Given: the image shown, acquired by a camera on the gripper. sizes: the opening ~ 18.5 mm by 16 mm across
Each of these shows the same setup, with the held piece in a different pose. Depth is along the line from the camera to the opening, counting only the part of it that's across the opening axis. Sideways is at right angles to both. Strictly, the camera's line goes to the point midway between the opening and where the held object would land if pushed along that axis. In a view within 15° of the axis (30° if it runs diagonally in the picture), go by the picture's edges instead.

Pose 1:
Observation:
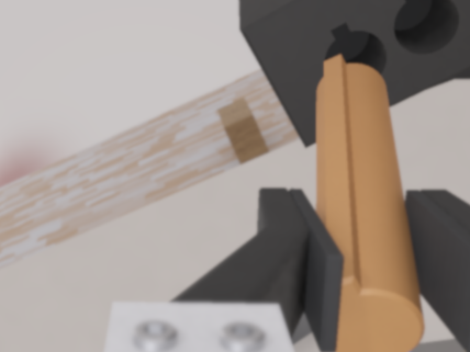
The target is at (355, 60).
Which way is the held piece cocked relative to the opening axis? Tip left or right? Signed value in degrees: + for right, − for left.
+9.6

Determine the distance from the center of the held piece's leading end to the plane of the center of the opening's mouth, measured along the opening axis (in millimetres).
25.0

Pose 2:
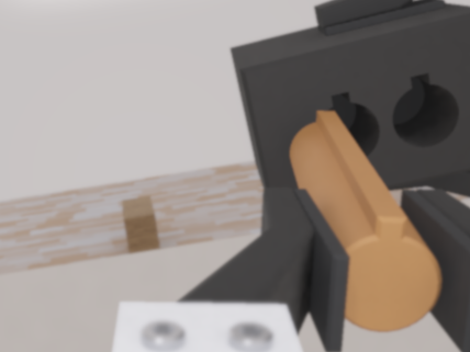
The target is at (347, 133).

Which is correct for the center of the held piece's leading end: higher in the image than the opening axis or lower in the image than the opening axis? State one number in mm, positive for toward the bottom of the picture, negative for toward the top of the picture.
+3.3

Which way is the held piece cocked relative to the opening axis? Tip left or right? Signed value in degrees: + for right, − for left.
+2.9

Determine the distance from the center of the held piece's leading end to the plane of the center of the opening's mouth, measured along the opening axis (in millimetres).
5.8

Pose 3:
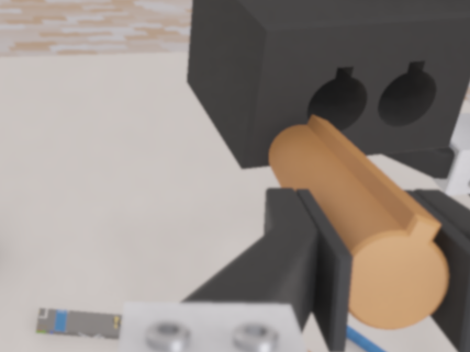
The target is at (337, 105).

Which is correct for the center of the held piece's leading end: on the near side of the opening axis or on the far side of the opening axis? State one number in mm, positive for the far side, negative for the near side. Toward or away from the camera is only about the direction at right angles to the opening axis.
+0.6

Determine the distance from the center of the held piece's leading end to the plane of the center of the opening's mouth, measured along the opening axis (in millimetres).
5.0

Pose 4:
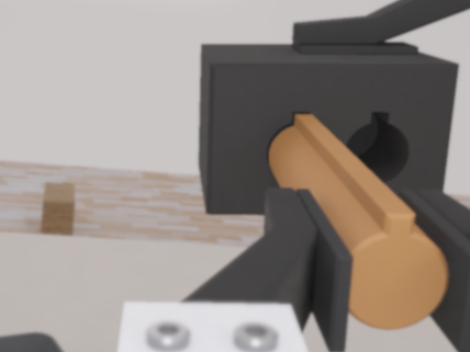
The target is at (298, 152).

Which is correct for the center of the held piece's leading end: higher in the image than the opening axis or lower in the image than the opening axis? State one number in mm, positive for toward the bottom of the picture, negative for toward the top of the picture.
0.0

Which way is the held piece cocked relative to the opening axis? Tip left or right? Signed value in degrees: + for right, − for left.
0.0

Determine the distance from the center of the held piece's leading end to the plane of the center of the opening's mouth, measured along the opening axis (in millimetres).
2.5

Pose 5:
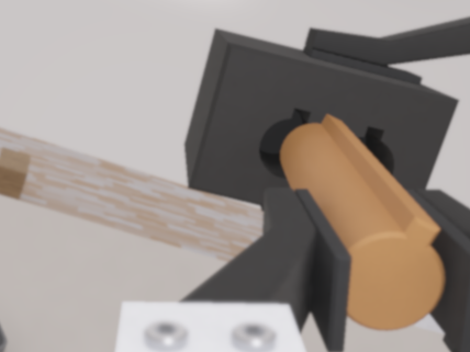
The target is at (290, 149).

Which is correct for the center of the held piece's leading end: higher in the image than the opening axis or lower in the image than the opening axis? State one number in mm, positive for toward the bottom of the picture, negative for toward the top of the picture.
-0.5

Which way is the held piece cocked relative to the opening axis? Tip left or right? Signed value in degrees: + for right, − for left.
+2.7

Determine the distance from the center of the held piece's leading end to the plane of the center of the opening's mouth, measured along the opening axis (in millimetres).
7.0

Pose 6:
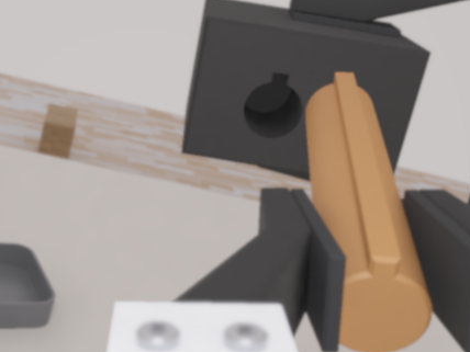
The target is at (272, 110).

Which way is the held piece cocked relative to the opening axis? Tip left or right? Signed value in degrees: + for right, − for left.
+8.4

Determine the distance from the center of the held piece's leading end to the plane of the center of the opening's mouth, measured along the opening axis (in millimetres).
23.1
